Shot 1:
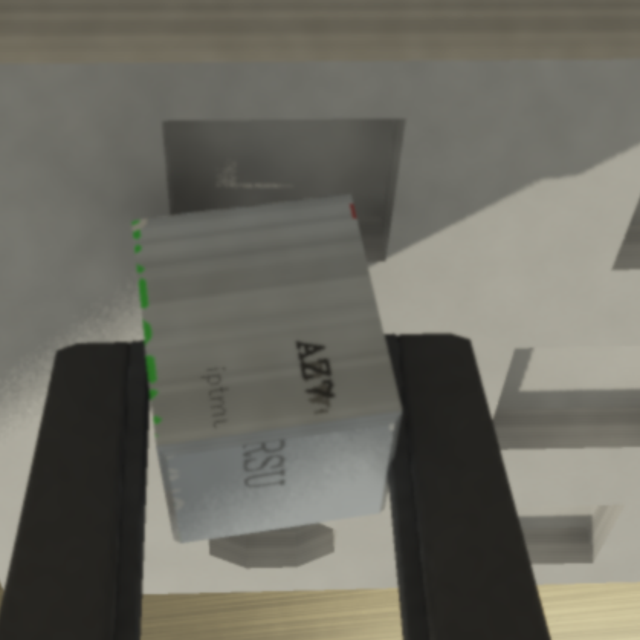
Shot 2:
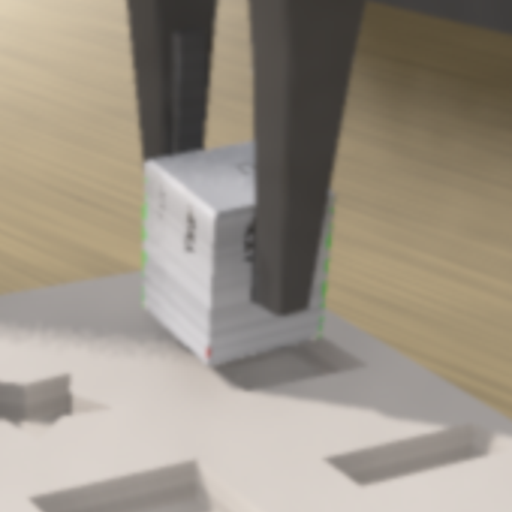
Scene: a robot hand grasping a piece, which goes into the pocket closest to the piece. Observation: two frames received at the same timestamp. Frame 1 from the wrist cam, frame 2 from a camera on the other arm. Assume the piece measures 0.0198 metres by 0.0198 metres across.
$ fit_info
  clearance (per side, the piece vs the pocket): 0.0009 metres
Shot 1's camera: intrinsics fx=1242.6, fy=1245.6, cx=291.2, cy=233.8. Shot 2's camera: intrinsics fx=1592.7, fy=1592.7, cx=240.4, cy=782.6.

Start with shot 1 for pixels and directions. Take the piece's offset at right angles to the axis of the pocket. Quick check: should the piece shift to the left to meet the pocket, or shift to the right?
It should shift to the right.
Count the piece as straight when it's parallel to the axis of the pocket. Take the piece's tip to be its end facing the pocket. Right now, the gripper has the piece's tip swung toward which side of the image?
Left
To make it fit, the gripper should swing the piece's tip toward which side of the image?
Right
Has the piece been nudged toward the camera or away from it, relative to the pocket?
Away from it
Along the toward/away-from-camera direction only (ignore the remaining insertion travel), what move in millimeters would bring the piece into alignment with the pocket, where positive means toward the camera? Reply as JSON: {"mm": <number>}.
{"mm": 5}
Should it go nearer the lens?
Yes
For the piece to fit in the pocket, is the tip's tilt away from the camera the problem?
No
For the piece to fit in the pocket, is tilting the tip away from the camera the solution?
Yes
